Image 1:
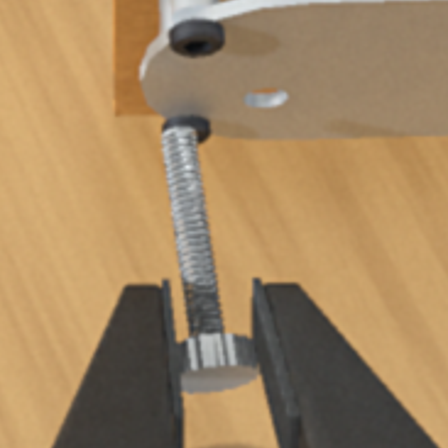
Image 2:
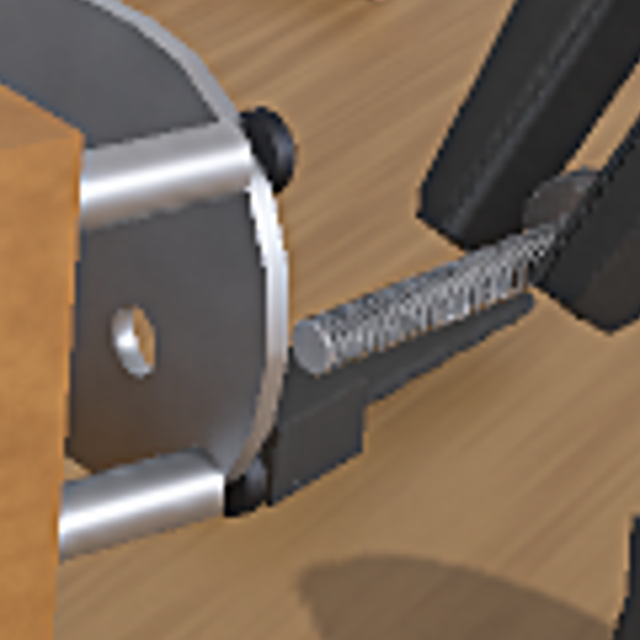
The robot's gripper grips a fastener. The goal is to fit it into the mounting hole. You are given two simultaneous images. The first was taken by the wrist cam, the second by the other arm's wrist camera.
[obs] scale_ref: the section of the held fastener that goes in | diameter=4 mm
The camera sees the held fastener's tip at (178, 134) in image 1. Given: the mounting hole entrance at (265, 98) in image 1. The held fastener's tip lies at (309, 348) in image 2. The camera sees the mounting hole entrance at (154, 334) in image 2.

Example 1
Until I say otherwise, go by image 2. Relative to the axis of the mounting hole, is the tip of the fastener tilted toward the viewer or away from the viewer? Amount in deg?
toward, 2°
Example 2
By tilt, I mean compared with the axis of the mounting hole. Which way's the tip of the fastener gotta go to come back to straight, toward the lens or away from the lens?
Away
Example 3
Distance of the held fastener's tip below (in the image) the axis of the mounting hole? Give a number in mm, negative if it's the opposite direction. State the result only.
3.5
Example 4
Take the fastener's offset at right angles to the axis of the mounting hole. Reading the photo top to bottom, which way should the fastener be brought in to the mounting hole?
Toward the top
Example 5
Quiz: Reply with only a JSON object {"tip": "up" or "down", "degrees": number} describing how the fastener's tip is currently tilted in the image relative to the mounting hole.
{"tip": "down", "degrees": 6}
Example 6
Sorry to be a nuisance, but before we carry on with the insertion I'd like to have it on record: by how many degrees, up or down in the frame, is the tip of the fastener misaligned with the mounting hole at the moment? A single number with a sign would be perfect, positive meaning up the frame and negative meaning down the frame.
-6°
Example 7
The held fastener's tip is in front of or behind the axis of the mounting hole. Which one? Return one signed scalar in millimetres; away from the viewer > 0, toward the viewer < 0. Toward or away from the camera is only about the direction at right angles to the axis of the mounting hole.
-9.9
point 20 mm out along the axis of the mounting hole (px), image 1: (278, 265)
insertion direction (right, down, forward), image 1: [-0.03, -0.93, 0.38]
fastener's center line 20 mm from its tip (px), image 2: (521, 263)
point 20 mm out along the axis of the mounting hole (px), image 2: (380, 277)
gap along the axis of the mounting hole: 5.2 mm
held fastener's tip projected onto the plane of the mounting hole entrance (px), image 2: (247, 364)
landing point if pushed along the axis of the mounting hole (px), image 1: (176, 92)
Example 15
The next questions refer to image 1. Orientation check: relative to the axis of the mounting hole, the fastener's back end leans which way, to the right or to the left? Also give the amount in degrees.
right, 5°
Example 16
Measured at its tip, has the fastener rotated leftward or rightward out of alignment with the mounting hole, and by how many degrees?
Leftward, 5°
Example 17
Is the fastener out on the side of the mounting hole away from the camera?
No
